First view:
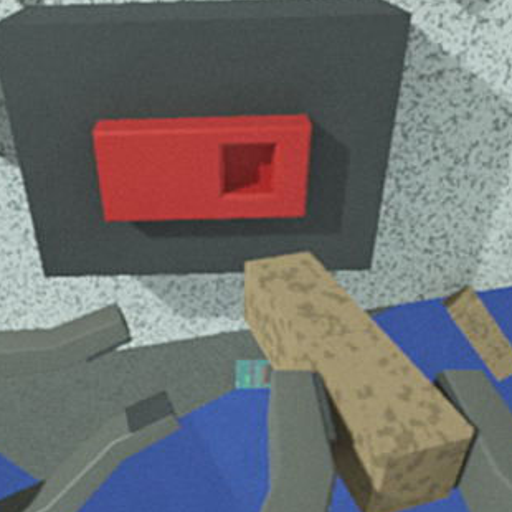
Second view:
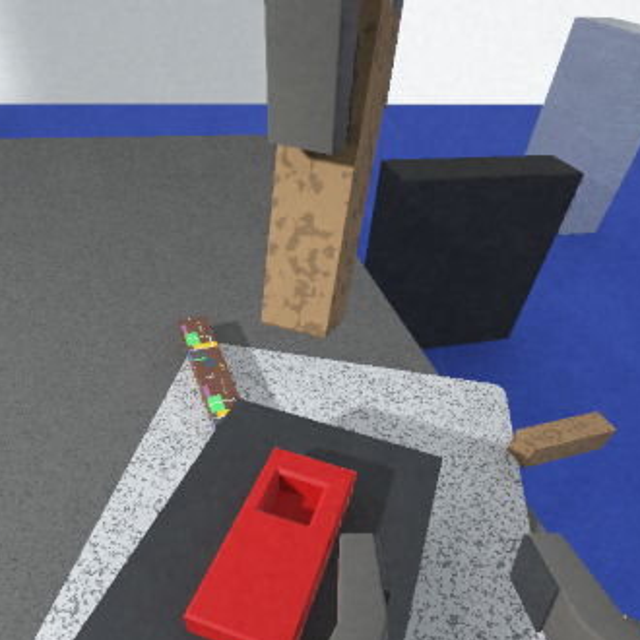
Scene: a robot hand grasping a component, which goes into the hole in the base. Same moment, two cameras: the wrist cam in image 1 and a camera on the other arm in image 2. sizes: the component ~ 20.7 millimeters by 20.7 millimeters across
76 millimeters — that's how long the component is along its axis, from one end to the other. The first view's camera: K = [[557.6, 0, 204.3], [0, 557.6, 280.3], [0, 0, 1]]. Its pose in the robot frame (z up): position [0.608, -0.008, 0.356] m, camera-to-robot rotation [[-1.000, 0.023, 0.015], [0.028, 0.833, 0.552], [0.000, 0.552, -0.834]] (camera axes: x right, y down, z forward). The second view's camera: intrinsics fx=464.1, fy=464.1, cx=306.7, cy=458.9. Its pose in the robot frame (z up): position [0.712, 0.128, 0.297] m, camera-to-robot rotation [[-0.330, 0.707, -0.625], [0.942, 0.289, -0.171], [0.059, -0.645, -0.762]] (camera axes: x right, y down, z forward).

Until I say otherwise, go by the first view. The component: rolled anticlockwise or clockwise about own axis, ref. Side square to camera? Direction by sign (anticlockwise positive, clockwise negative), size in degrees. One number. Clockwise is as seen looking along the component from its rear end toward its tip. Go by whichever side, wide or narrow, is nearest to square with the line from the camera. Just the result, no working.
-34
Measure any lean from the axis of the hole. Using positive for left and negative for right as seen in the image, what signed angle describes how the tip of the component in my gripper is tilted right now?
17°
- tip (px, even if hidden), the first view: x=274, y=284
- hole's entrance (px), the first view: x=249, y=171
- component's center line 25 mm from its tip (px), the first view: x=309, y=331
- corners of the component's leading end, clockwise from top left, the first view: x=247, y=262, x=304, y=253, x=299, y=303, x=244, y=313
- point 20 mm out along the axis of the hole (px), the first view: x=252, y=190
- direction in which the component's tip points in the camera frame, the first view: [-0.29, -0.52, 0.81]
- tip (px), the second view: x=303, y=323
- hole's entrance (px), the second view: x=293, y=496
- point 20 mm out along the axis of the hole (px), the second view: x=295, y=469
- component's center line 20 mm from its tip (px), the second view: x=313, y=256
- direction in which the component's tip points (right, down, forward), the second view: [-0.14, 0.82, 0.55]
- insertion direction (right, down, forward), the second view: [-0.06, 0.65, 0.76]
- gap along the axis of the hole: 91.8 mm
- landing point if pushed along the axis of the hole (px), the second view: x=293, y=493
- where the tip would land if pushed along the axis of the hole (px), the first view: x=253, y=170
